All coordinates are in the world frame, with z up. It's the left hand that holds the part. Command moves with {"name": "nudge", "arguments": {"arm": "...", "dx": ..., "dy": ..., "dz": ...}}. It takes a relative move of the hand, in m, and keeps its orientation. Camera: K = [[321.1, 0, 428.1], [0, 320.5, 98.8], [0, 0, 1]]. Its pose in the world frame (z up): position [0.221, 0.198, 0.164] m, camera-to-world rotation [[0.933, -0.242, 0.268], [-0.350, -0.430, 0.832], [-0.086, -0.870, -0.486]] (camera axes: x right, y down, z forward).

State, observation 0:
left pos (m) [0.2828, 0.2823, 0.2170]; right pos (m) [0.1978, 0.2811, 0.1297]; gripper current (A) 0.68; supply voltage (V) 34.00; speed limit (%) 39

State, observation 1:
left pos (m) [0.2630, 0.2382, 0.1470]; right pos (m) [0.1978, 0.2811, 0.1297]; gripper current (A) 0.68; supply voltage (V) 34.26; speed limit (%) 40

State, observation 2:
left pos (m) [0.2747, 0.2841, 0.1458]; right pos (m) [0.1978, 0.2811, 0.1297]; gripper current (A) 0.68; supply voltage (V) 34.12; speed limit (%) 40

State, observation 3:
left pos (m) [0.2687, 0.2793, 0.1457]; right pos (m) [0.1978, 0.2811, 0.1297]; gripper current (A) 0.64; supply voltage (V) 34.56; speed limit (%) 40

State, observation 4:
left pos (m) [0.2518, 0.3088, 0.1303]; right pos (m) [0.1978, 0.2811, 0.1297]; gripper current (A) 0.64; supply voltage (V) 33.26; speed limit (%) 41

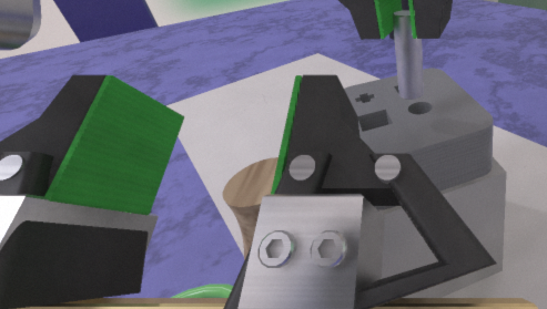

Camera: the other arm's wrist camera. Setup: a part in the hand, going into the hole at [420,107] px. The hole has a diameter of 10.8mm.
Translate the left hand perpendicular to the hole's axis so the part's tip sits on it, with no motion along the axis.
{"name": "nudge", "arguments": {"arm": "left", "dx": 0.0049, "dy": 0.0071, "dz": 0.0000}}
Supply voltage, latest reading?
33.26 V
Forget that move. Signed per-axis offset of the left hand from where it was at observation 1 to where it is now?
[-0.0112, 0.0706, -0.0167]
